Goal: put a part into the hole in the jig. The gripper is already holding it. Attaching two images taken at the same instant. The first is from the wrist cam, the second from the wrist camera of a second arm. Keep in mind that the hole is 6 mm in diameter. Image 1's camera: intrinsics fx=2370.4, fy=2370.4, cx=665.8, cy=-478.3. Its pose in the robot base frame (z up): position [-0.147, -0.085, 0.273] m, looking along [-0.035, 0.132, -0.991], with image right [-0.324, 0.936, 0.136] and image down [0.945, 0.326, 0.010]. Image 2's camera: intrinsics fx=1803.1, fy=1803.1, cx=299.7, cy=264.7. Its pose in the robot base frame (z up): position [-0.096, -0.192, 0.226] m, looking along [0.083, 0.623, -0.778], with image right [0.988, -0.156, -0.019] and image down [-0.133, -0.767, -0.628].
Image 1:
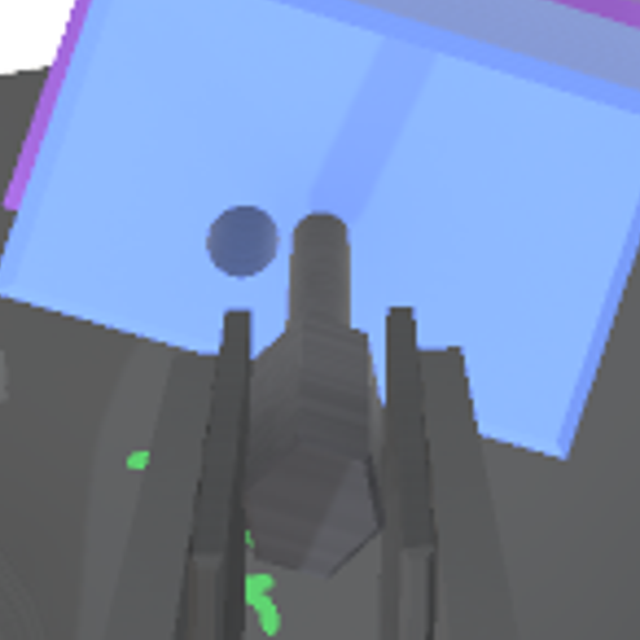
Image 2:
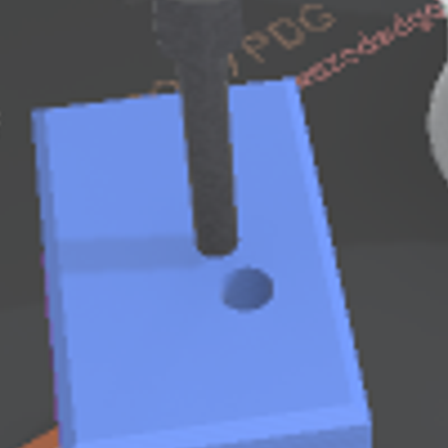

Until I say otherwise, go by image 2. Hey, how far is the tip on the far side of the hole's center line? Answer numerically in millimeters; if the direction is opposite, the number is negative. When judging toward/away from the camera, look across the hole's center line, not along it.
6

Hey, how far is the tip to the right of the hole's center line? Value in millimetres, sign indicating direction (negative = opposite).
-3

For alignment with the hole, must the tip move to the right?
Yes

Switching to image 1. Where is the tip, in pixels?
x=320, y=240

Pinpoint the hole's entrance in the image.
x=243, y=241

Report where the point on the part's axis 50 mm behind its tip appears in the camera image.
x=313, y=491

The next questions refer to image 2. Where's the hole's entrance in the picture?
x=246, y=289

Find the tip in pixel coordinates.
x=216, y=240

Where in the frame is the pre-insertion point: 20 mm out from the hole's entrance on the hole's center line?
x=237, y=164

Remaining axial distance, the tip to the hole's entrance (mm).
2 mm

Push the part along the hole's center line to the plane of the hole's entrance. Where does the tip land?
x=217, y=250

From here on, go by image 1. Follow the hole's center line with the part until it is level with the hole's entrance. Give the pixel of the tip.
x=320, y=234

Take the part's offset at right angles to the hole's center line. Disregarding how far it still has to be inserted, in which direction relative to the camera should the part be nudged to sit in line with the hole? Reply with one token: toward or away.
away

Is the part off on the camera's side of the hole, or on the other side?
the camera's side

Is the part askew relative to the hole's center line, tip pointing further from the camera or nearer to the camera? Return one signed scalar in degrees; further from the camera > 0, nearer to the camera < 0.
0
